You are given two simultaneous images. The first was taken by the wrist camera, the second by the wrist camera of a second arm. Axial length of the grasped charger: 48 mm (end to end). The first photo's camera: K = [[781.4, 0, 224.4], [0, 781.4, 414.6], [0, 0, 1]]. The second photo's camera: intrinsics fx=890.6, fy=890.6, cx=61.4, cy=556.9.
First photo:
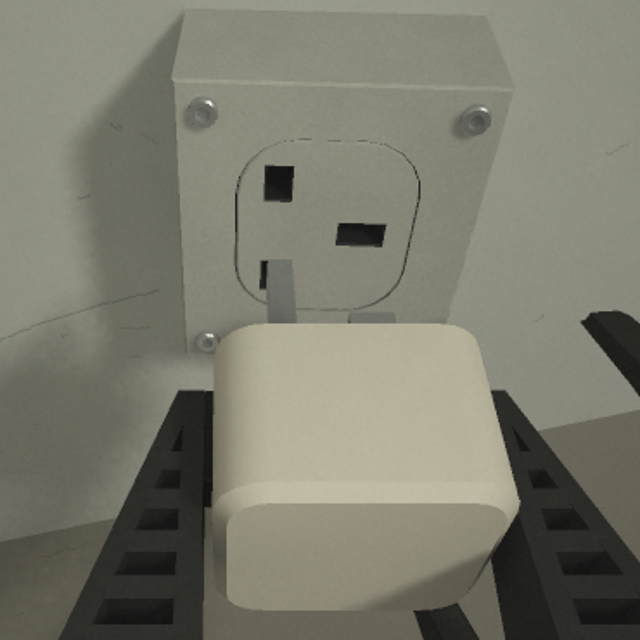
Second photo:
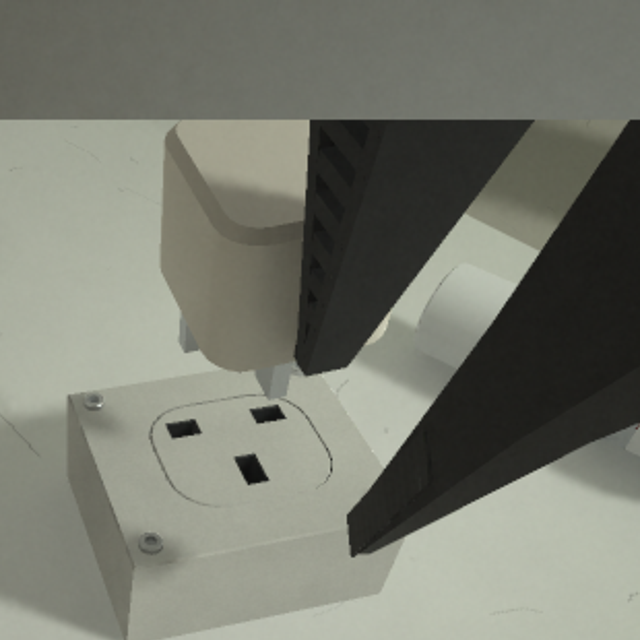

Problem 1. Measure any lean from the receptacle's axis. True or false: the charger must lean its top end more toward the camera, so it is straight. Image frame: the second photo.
False

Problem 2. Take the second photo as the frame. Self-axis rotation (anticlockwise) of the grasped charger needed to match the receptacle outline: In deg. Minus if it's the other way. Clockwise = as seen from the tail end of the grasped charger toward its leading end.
0

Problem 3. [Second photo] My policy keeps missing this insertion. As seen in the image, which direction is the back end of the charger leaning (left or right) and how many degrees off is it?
Left, 2 degrees

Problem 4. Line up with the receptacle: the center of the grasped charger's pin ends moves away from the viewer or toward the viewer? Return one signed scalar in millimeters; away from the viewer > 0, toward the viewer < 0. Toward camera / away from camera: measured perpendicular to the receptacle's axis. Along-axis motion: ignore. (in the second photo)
0.2
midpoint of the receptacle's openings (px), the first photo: (323, 233)
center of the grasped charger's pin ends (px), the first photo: (328, 318)
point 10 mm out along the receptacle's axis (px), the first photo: (324, 264)
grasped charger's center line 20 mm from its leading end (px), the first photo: (338, 405)
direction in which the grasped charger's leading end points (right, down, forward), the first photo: [0.00, -0.80, 0.61]
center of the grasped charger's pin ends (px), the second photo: (257, 364)
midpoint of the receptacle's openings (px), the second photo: (239, 447)
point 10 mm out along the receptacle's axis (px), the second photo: (246, 416)
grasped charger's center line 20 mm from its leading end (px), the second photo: (269, 288)
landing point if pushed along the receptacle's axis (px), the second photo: (239, 448)
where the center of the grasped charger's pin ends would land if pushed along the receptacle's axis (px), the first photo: (324, 234)
